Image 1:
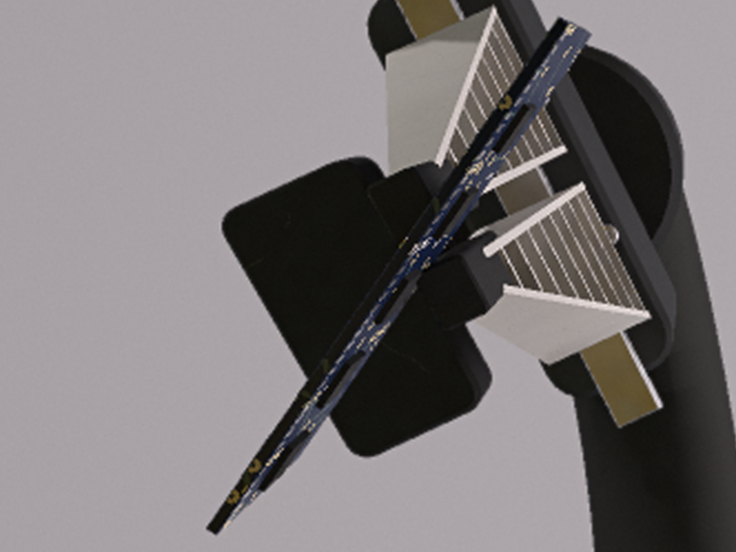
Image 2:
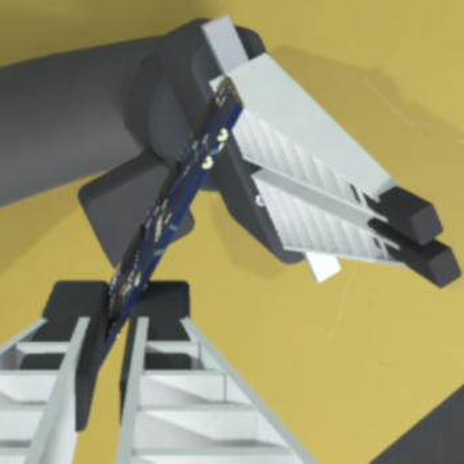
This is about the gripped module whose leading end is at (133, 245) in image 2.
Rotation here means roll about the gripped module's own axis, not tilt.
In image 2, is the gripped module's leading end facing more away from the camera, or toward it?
Away

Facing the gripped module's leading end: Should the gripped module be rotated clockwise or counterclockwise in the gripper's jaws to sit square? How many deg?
Clockwise, 29.0°
